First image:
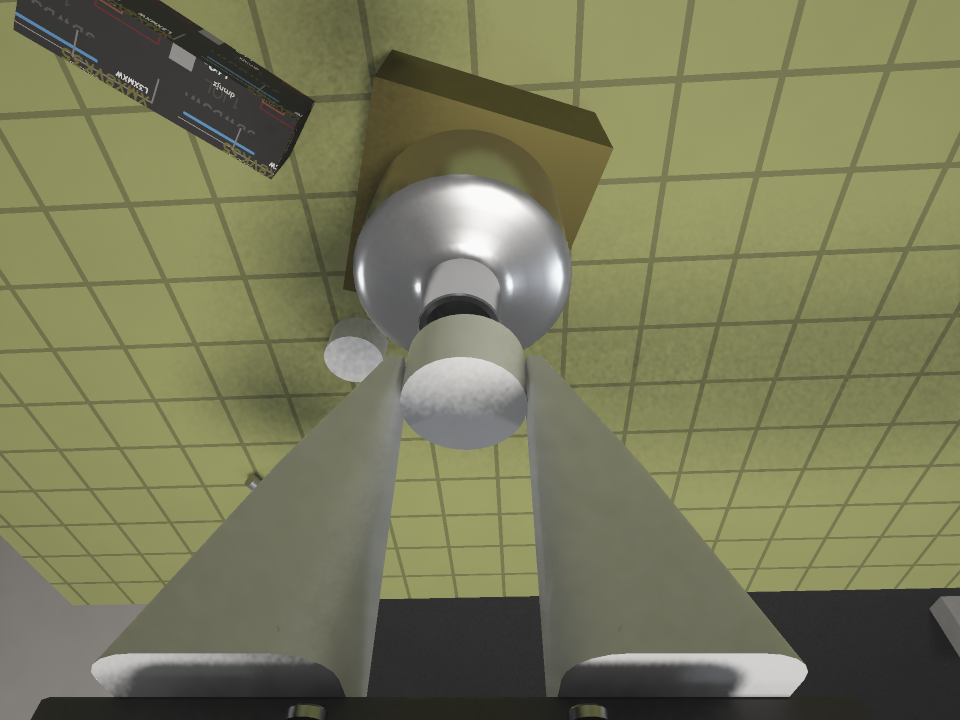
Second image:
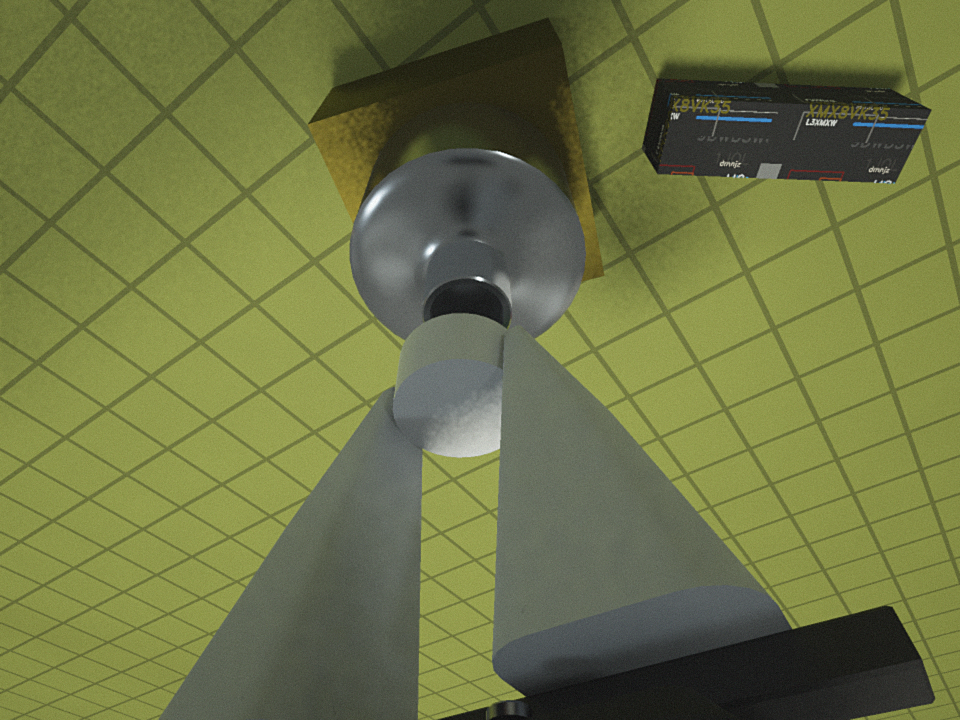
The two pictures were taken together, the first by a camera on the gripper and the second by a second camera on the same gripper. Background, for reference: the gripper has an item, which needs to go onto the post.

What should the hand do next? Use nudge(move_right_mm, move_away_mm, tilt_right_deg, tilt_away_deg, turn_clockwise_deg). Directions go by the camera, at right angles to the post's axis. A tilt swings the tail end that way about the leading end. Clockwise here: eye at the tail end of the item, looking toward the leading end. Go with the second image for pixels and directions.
nudge(1.1, -2.7, -1, 0, 0)
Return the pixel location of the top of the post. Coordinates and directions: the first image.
(459, 329)
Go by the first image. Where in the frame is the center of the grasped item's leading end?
(466, 361)
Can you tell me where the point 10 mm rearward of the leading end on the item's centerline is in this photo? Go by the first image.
(464, 387)
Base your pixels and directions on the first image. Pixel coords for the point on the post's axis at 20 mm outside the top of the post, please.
(456, 377)
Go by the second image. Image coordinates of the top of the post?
(467, 316)
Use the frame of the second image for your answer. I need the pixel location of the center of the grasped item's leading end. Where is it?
(461, 363)
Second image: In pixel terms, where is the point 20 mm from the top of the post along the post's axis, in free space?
(466, 366)
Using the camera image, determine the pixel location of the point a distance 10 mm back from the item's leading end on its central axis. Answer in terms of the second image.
(461, 391)
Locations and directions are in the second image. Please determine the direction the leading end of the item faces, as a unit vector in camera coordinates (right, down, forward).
[-0.02, -0.63, 0.78]
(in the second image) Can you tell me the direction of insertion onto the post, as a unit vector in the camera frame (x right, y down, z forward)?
[-0.01, -0.63, 0.78]
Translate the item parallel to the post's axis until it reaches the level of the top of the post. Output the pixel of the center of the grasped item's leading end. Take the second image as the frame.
(462, 324)
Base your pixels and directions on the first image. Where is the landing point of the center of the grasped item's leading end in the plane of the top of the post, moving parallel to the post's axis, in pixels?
(468, 324)
